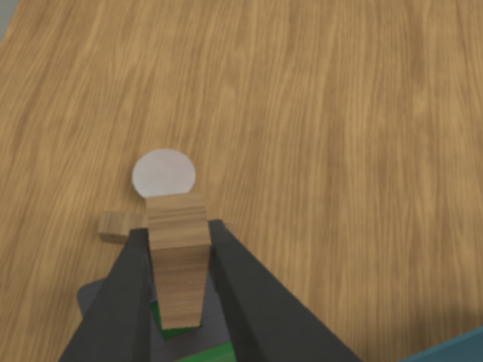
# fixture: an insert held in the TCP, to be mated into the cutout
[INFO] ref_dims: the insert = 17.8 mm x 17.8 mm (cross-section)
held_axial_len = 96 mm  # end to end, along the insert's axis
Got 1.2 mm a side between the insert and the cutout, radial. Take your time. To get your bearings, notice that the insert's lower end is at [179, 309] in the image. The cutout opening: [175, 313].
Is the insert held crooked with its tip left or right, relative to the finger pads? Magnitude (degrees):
left, 2 deg
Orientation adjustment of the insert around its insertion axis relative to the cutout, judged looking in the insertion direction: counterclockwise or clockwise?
counterclockwise
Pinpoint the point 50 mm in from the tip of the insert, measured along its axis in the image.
[178, 273]
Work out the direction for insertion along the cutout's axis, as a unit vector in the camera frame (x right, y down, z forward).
[0.08, 0.41, 0.91]
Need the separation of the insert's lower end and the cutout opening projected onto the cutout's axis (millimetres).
6.5 mm
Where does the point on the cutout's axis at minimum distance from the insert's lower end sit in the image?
[175, 310]
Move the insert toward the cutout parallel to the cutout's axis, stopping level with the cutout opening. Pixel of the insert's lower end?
[179, 313]
